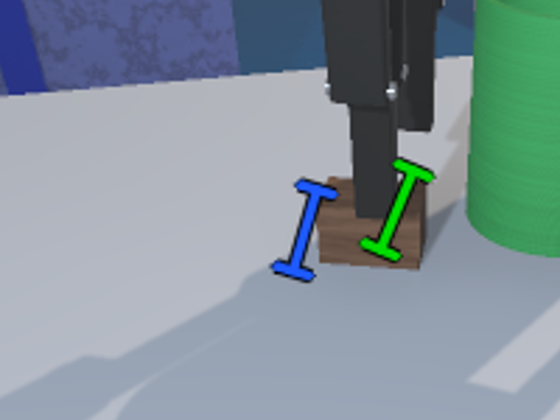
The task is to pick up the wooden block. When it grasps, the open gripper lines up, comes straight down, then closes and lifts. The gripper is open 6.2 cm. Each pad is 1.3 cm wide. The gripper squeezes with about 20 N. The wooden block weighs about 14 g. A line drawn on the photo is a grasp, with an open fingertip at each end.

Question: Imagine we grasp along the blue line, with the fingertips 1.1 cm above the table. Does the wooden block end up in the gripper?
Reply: No.
